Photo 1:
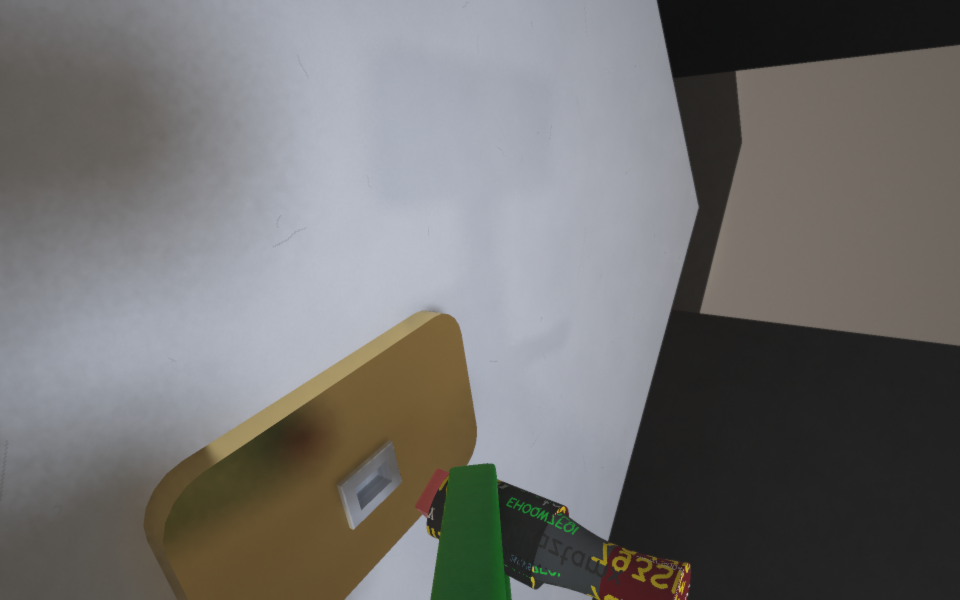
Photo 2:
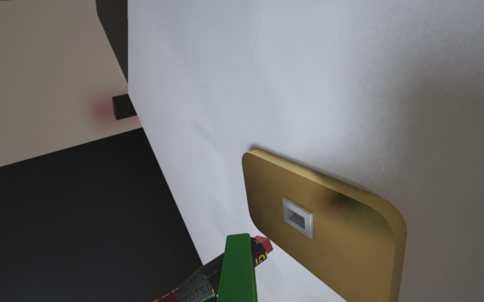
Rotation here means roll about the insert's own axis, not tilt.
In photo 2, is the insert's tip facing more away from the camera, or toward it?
away
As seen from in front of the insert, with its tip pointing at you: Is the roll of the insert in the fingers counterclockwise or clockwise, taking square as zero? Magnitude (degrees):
24.3° clockwise
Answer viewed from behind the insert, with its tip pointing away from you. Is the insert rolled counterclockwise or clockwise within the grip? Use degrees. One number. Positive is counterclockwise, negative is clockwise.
24.3
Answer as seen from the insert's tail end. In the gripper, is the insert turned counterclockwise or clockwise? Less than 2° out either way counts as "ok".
counterclockwise
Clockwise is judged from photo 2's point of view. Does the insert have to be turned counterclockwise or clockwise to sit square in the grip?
clockwise
